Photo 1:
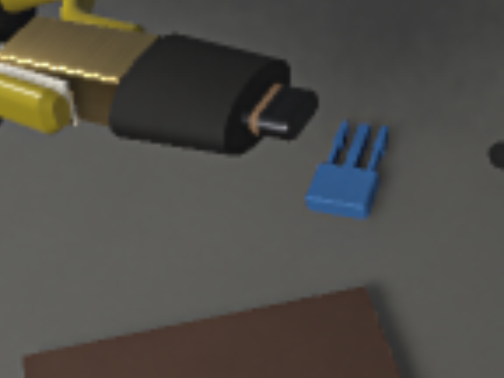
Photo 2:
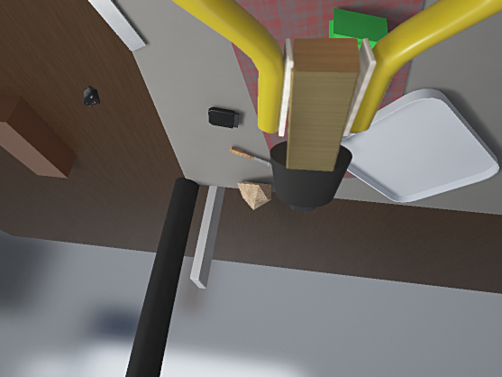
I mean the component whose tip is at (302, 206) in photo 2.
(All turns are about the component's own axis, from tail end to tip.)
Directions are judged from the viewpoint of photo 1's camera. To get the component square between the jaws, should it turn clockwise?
yes
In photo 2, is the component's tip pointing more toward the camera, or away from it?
away
